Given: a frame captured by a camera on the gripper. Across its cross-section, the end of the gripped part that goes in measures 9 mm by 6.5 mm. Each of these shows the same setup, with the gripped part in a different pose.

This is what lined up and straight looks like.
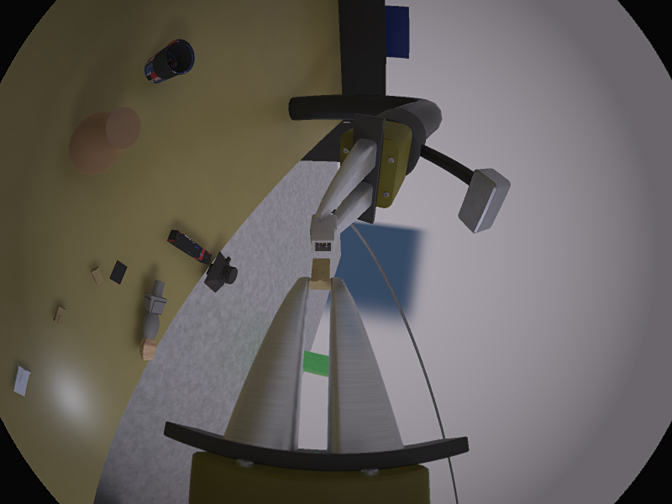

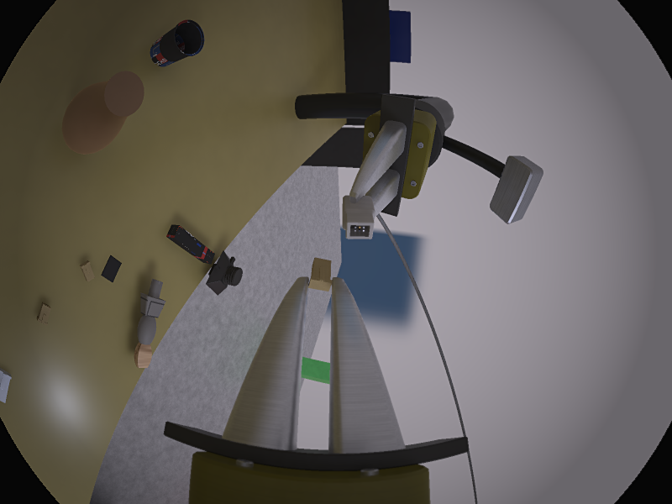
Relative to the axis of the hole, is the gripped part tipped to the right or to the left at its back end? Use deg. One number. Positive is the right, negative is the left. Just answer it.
0

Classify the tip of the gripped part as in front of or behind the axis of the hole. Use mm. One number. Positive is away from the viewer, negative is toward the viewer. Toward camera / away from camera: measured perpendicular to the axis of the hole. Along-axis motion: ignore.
21.2

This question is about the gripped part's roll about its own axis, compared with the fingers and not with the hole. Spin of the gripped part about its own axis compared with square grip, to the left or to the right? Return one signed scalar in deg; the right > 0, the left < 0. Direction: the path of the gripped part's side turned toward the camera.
15

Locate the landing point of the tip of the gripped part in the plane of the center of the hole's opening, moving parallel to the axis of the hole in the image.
[321, 262]

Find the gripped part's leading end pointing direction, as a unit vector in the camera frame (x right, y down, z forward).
[0.01, -0.68, 0.73]

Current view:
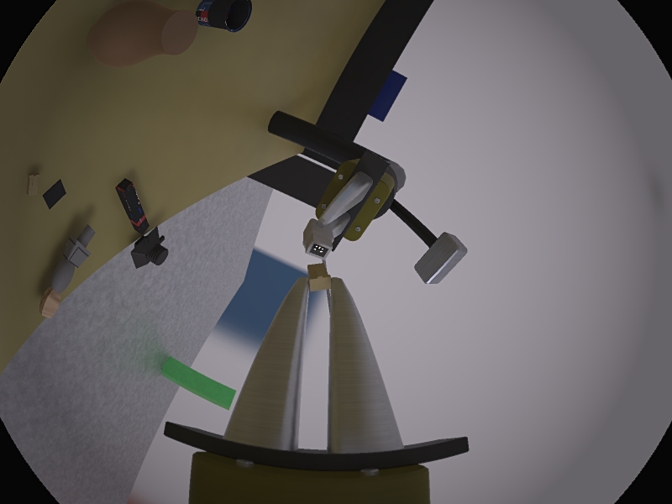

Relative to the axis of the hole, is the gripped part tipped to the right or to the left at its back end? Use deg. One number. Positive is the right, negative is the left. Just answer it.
7

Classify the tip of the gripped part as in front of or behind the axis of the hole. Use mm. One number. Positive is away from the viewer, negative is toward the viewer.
4.3

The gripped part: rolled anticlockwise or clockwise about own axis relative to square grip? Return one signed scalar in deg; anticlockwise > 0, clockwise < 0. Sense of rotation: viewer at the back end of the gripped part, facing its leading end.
2

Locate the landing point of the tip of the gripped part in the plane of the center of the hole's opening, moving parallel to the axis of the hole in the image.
[315, 256]

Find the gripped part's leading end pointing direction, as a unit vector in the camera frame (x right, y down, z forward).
[-0.22, -0.41, 0.89]

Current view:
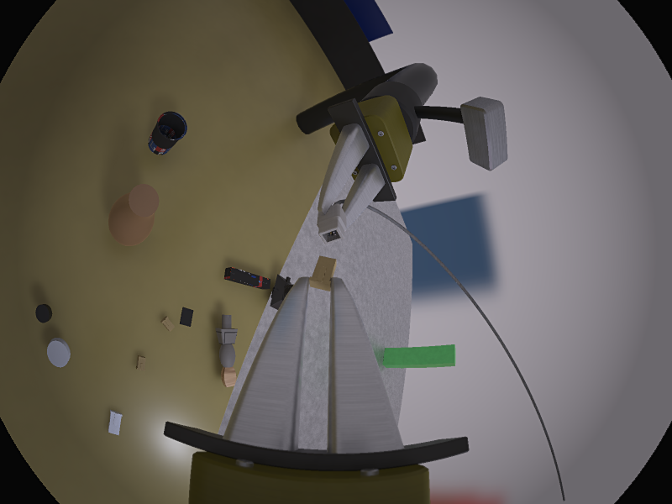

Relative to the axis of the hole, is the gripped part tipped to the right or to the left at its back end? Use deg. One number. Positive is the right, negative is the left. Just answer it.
-13

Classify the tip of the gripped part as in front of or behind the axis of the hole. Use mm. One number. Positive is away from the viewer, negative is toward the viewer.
-1.1

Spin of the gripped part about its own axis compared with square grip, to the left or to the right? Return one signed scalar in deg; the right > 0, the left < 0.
0

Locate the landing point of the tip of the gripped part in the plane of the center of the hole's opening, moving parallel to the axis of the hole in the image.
[329, 234]

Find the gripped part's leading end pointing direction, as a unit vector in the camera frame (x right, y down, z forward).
[0.24, -0.77, 0.59]

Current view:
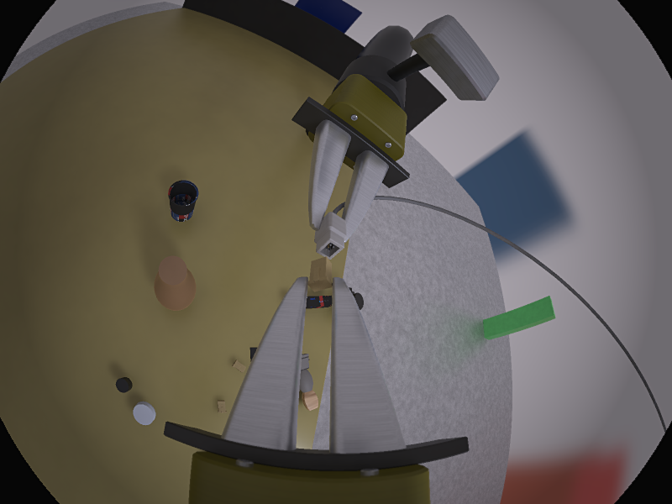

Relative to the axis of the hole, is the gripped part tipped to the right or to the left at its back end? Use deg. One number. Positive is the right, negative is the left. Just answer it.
0

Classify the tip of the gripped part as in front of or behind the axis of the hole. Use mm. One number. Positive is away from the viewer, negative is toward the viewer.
3.3

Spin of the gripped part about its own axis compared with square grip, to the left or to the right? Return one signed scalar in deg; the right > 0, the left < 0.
-26

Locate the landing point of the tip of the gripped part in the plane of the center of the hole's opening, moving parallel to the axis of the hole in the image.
[322, 253]

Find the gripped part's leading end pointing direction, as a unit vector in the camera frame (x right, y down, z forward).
[0.01, -0.70, 0.71]

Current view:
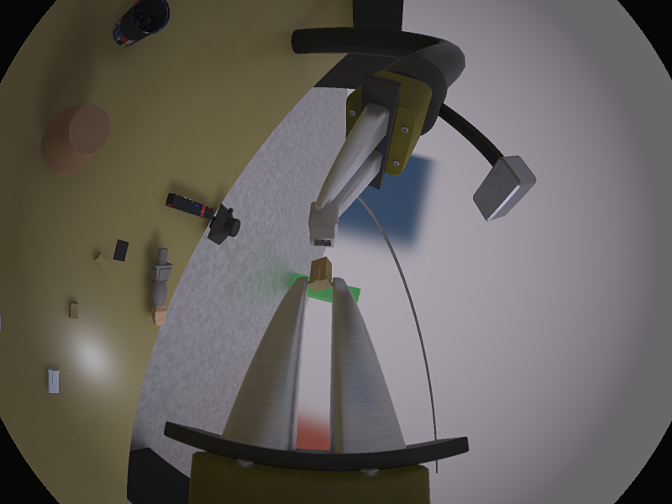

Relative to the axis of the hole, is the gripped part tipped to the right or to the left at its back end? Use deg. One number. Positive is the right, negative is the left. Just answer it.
0

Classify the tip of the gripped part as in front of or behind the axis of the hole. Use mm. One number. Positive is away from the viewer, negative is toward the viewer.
4.3

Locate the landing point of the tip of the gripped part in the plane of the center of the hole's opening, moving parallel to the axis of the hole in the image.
[323, 246]

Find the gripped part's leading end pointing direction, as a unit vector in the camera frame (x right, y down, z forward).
[0.01, -0.70, 0.71]
